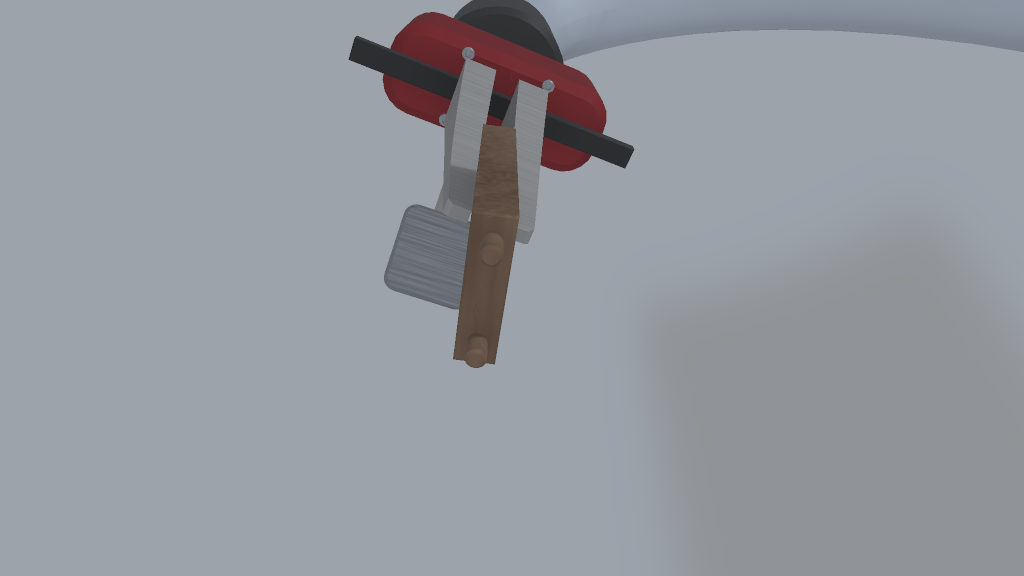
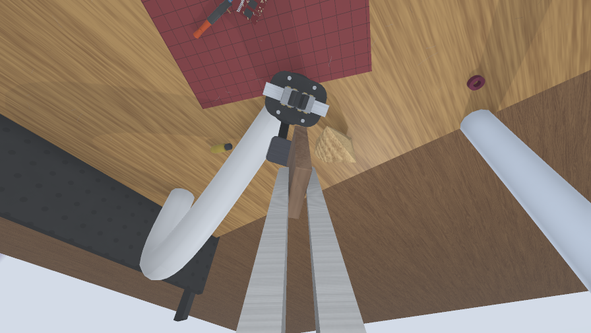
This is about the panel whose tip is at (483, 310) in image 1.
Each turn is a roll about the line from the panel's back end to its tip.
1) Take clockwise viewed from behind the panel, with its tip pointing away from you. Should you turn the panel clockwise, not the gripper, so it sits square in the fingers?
no
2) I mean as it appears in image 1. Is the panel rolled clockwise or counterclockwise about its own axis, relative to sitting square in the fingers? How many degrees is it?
13° counterclockwise
